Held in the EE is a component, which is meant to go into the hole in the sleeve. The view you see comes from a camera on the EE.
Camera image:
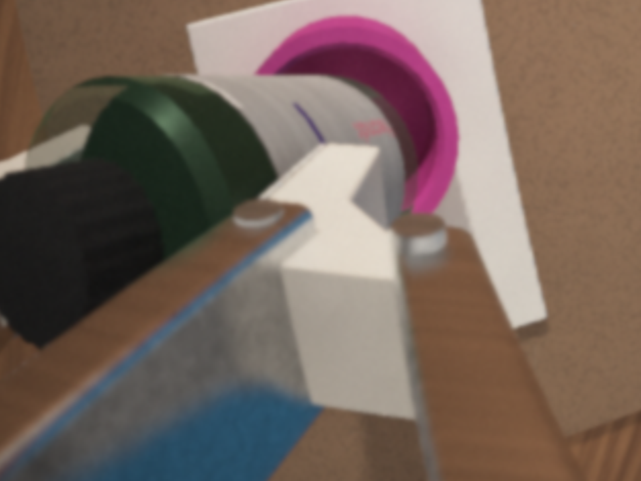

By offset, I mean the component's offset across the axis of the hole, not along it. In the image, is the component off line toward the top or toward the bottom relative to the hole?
Toward the bottom

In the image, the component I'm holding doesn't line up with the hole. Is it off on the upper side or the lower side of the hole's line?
lower

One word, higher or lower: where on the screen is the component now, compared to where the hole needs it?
lower

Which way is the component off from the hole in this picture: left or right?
left

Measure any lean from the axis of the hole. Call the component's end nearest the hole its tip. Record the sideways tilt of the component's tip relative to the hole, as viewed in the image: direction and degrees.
Right, 23°

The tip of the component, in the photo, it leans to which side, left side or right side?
right

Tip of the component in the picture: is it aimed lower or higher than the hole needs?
lower
